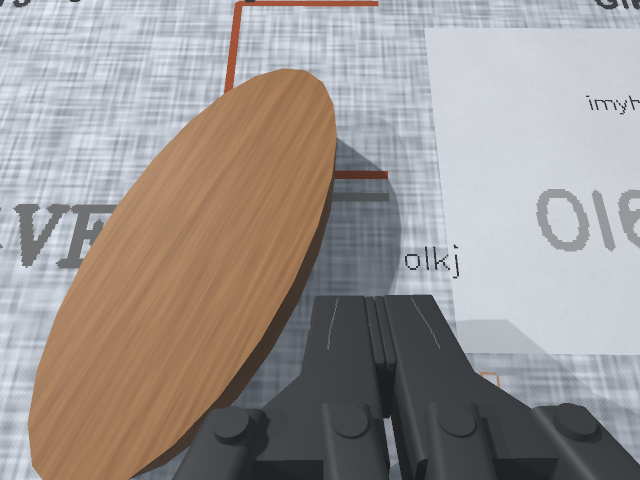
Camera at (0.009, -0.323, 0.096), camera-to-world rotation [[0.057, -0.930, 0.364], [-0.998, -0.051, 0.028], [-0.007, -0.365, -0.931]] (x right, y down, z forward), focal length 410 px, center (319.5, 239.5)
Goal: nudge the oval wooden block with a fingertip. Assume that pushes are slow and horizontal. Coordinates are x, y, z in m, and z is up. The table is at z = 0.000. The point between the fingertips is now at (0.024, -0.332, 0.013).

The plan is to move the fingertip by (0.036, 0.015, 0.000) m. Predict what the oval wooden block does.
It slides, and turns counterclockwise by about 25° (seen from above).

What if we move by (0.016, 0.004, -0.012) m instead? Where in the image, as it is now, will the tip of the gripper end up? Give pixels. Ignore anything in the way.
(348, 265)

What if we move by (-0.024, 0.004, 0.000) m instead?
(347, 456)
